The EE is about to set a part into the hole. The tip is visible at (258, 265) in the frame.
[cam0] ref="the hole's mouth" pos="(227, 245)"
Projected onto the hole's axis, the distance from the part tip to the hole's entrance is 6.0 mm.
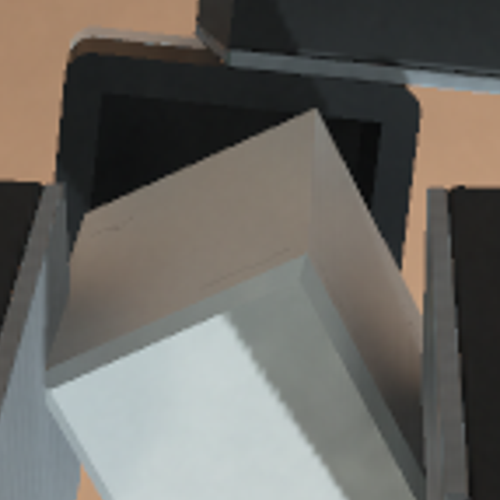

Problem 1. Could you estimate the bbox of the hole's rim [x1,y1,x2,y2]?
[73, 92, 382, 392]
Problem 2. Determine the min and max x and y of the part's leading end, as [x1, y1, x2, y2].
[104, 120, 409, 402]
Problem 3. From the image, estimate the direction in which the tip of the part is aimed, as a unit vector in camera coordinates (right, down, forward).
[0.01, -0.36, 0.93]
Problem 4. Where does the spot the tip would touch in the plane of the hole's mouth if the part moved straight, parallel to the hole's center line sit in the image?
(252, 249)
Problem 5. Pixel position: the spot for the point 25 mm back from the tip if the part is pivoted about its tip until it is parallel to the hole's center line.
(284, 341)
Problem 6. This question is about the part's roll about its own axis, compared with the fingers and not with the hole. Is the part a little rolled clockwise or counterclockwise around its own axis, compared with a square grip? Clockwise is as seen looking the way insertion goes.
counterclockwise
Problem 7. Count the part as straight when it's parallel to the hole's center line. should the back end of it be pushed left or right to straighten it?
right
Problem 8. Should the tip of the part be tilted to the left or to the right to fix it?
The tip should be tilted to the left.
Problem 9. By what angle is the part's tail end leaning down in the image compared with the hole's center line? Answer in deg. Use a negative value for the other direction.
11
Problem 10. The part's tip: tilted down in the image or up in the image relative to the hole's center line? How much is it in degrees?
up, 11°
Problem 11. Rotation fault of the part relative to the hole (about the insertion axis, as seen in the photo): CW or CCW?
CCW
